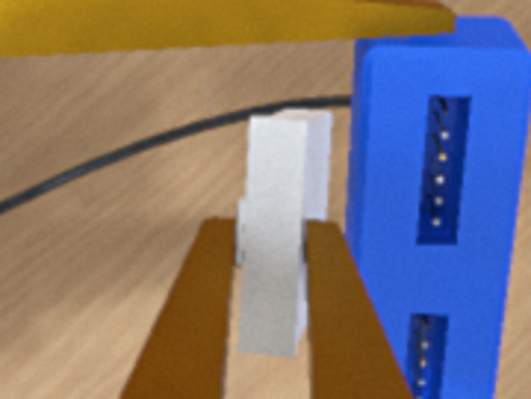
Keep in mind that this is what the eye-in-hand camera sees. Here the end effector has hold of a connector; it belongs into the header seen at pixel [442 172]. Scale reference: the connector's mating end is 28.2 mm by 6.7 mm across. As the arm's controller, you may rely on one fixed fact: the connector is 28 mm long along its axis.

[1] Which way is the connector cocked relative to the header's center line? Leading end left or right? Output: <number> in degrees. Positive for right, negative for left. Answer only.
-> 6
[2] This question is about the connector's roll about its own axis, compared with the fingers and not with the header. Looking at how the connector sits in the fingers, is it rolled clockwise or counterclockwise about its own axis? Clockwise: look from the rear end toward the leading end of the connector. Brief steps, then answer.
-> Across its leading end, its midline runs from (284, 199) to (327, 203)
Square in the fingers, that would run from (284, 200) to (327, 202)
So it's rolled about 2° clockwise
Answer: Clockwise
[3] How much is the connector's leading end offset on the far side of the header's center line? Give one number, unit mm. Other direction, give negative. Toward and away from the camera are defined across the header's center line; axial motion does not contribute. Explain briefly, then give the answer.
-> Leading end at (305, 201), header at (442, 172)
Gap along the axis ≈ 16.3 mm
Pushed straight in, it lands at (303, 153)
Its miss has a component of 43.4 px to the near side
Scale that way ≈ 5.27 px/mm
Offset = 43.4 / 5.27 = 8.2 mm
Answer: -8.2
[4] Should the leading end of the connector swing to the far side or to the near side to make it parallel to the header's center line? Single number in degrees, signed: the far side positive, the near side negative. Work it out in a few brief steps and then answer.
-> Leading end at (305, 201)
20 mm back along its center line: (283, 225)
If it were straight, that would be at (309, 275)
The difference has a component of 47.6 px to the near side
At about 6.49 px/mm, that's 47.6 / 6.49 = 7.3 mm
Its rear end leans asin(7.3 / 20) = 21° that way, so its leading end points to the far side
Answer: -21
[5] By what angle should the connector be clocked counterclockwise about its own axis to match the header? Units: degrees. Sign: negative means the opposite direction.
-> 0
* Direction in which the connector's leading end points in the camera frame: [0.22, -0.01, 0.98]
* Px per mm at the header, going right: 6.0
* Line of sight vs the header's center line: 29°
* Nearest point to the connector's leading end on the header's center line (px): (459, 222)
